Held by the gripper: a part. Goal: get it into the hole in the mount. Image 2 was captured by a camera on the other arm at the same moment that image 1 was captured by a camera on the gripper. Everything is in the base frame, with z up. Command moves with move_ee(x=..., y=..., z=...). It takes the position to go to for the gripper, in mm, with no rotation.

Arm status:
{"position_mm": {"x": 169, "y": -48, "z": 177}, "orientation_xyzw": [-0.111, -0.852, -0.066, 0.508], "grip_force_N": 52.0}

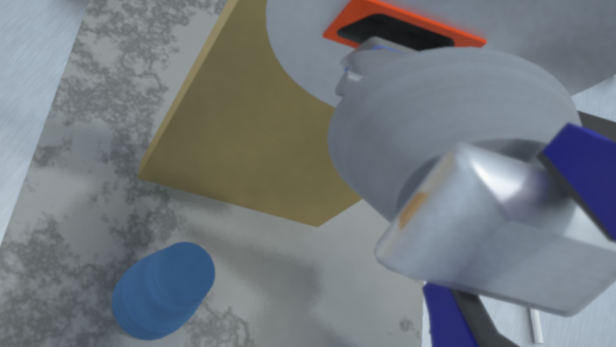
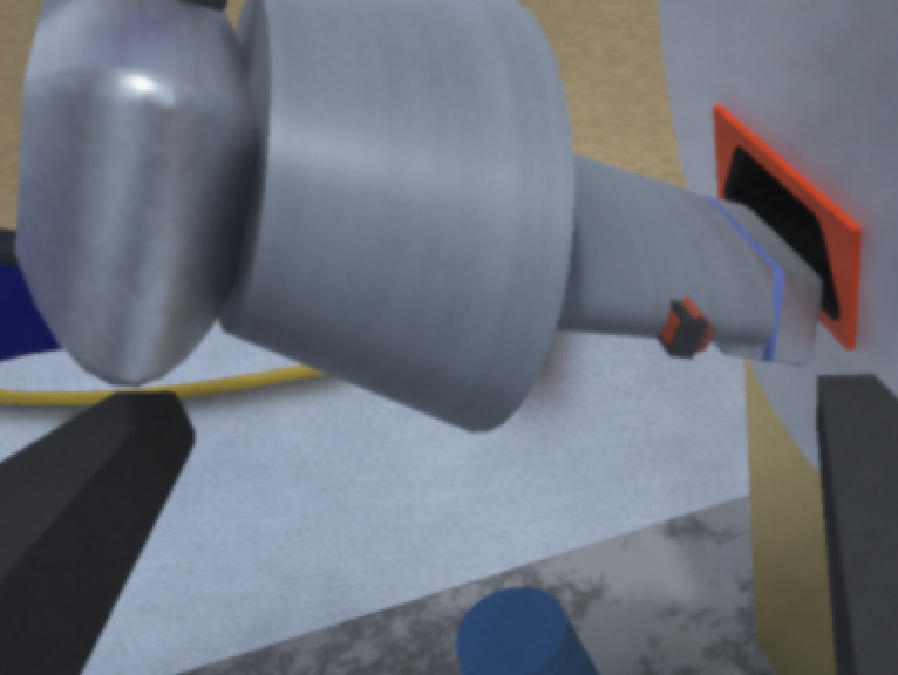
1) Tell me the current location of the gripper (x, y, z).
{"x": 169, "y": -48, "z": 177}
